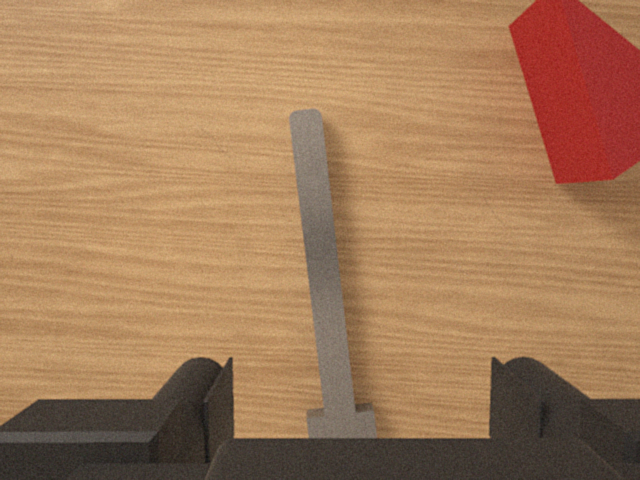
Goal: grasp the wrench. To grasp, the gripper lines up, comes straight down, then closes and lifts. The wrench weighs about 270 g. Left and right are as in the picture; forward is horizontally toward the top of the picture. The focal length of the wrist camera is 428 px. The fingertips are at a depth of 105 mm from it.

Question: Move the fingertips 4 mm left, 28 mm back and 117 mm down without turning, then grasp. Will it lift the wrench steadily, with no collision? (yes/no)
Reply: yes
